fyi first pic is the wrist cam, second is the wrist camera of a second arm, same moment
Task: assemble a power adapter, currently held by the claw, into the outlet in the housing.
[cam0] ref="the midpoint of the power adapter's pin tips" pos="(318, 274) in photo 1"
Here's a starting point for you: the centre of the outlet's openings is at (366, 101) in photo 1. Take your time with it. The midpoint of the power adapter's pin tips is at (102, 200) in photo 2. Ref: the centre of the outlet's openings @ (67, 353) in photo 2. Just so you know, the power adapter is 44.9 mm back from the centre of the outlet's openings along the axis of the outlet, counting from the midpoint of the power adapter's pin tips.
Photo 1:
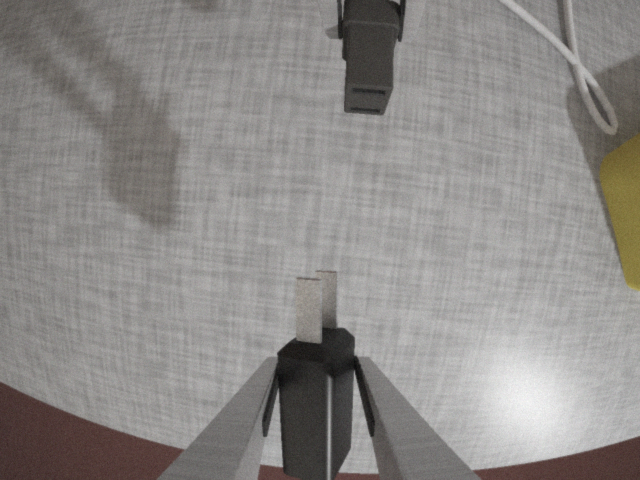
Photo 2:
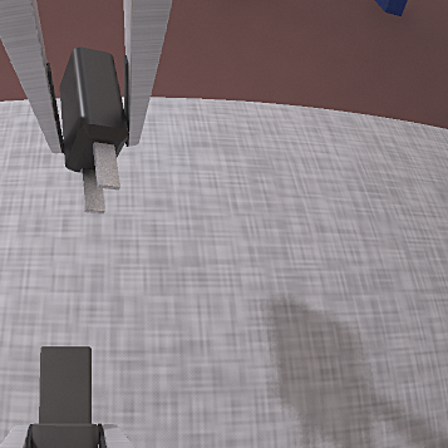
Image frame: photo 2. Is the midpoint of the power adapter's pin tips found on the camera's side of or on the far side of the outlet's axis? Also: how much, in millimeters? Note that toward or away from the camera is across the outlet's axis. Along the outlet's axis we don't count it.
4 mm to the far side

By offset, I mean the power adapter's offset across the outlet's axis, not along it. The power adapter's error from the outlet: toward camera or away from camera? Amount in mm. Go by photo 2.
Away from camera, 4 mm.

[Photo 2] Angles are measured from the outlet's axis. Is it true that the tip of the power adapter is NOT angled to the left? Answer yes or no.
yes

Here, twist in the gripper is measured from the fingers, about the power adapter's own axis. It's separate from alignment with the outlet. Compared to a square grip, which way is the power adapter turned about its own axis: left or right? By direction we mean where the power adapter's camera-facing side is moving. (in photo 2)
Right

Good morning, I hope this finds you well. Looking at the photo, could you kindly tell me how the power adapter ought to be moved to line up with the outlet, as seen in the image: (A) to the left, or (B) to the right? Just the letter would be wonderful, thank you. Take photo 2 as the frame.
A

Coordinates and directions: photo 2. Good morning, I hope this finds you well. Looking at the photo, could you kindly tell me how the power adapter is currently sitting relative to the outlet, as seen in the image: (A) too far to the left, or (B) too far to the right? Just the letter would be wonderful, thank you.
B

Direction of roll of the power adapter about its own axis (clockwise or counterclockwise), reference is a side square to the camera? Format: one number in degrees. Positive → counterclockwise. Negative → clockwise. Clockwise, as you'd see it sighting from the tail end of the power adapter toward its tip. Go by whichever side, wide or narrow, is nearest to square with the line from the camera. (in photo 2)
+22

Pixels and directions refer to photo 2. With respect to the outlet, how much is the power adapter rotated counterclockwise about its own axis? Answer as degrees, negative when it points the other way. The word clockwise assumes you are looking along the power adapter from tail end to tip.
+18

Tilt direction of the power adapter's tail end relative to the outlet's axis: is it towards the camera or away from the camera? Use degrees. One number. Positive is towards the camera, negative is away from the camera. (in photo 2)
-3

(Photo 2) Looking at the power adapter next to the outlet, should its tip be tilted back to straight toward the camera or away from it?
Its tip should be tilted back away from the camera.
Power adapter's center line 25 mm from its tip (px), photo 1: (318, 364)
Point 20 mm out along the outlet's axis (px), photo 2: (68, 277)
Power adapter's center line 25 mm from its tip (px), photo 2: (94, 137)
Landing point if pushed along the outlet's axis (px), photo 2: (104, 356)
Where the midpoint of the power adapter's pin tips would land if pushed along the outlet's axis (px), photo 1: (331, 104)
